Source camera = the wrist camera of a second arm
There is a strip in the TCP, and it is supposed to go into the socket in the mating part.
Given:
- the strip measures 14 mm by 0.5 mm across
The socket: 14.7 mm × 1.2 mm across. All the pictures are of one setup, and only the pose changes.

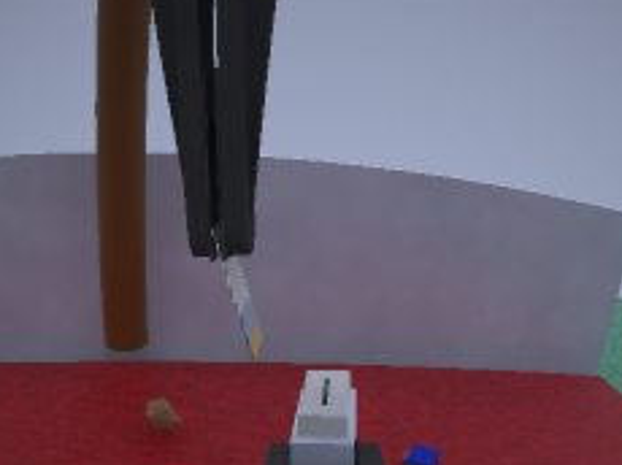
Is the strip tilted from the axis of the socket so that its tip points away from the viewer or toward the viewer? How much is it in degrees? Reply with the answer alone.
2° toward
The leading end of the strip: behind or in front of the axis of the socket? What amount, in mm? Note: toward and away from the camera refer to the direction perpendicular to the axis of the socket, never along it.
1.1 mm behind
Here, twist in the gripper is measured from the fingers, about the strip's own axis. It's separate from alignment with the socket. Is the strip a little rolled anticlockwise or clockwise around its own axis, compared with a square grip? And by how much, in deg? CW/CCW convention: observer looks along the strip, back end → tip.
0°
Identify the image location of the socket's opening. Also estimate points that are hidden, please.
[325, 390]
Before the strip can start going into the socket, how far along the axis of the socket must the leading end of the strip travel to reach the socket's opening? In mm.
9.9 mm

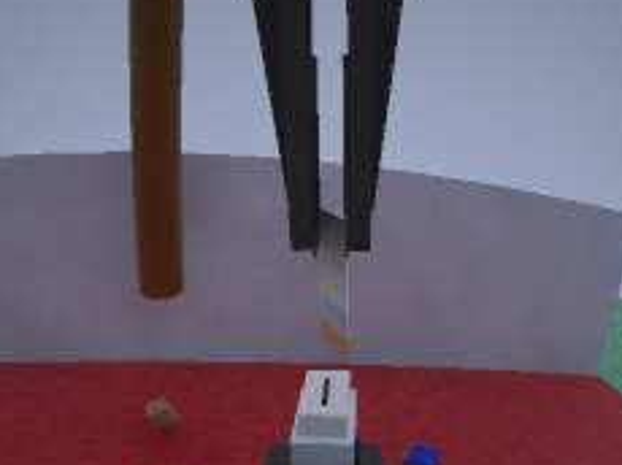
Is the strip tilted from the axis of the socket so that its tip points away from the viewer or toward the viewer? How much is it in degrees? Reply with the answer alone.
6° away
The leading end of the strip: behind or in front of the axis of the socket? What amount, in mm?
0.9 mm in front
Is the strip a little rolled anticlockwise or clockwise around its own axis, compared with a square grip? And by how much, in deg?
27° anticlockwise
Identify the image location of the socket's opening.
[325, 390]
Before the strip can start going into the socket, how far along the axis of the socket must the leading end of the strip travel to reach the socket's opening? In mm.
11.1 mm

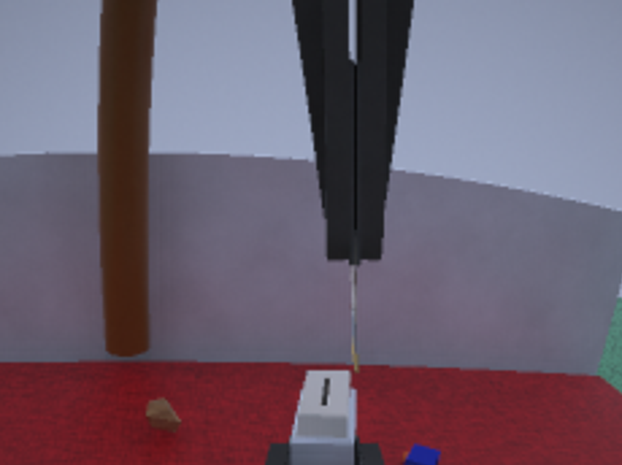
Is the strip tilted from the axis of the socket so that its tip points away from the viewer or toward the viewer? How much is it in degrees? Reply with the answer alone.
0°
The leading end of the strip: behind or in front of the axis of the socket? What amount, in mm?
5.2 mm in front
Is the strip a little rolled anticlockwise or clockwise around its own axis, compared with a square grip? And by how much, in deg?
0°
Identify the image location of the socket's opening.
[325, 390]
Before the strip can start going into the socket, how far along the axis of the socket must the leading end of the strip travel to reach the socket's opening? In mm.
9.3 mm

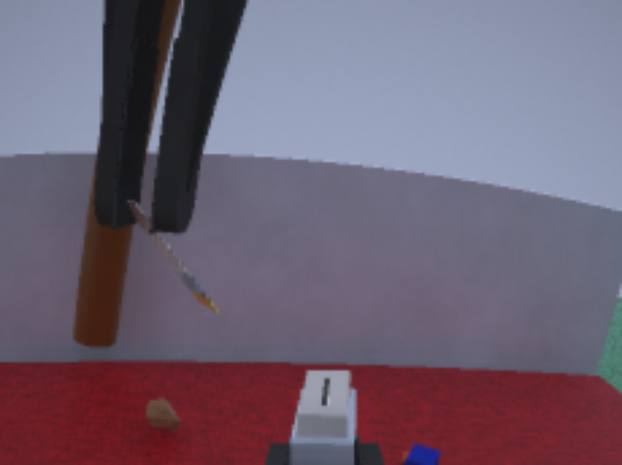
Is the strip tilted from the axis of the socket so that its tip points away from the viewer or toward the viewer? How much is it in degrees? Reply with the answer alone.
9° away
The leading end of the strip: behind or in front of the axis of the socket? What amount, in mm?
3.2 mm behind
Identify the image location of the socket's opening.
[325, 390]
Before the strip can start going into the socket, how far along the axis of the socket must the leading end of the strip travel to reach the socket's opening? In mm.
19.3 mm

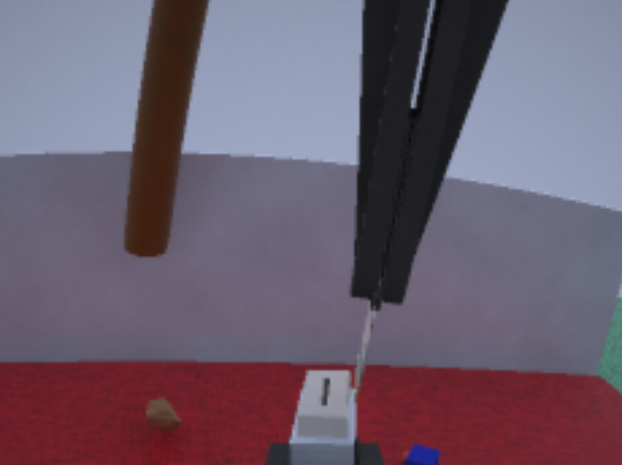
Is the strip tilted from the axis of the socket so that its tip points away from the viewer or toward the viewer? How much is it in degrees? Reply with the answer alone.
9° away
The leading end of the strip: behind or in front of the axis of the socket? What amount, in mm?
0.3 mm in front
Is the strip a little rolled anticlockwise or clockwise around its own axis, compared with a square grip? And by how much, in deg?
0°
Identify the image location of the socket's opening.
[325, 390]
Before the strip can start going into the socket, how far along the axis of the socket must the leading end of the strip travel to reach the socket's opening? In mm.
1.7 mm

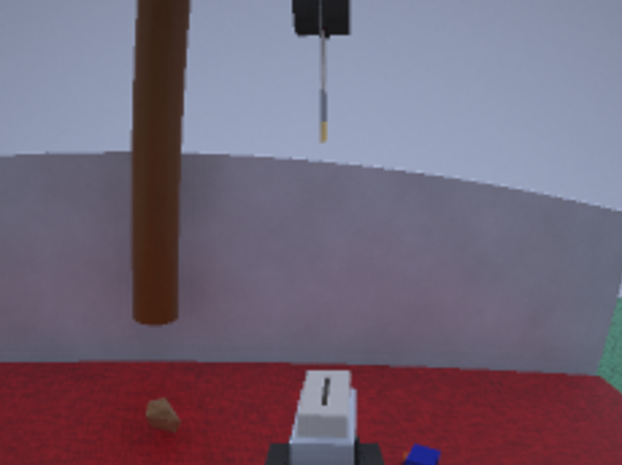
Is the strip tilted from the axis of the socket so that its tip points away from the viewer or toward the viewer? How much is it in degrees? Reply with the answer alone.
0°
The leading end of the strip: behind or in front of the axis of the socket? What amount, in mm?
0.3 mm behind
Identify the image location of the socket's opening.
[325, 390]
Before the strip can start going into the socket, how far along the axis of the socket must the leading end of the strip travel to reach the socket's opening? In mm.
53.0 mm

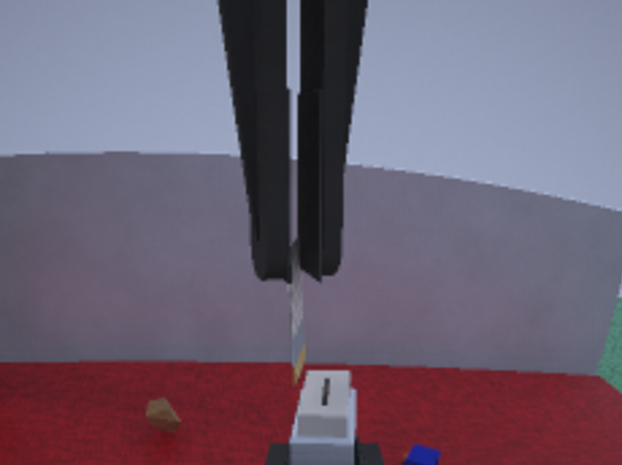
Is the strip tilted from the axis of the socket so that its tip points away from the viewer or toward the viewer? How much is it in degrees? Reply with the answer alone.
1° away
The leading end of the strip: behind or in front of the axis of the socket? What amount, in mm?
0.8 mm behind
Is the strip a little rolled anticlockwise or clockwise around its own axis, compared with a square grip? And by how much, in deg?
26° clockwise
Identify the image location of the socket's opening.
[325, 390]
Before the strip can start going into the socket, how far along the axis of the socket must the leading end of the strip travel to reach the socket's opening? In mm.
4.5 mm

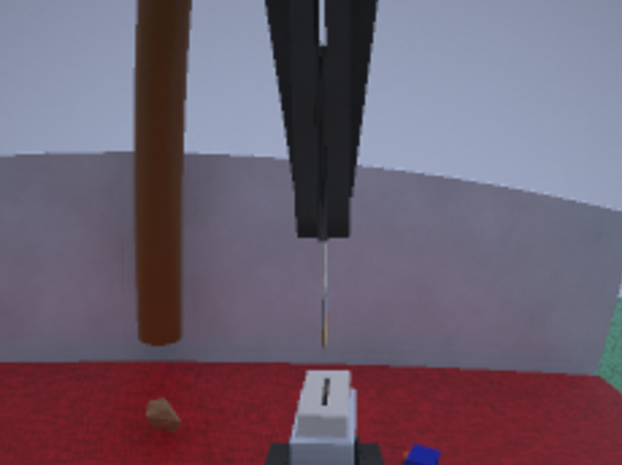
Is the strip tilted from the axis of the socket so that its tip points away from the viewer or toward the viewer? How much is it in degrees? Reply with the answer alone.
0°
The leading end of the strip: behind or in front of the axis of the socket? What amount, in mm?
0.0 mm
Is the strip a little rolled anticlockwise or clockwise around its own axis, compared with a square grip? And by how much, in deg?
0°
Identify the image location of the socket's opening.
[325, 390]
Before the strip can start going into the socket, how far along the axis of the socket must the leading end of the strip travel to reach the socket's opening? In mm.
12.6 mm
